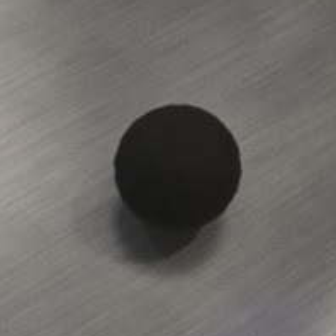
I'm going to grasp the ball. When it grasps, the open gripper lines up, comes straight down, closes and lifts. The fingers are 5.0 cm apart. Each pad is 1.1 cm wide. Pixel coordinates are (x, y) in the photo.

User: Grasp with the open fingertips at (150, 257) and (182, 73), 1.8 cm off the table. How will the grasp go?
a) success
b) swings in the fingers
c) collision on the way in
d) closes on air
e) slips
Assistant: a
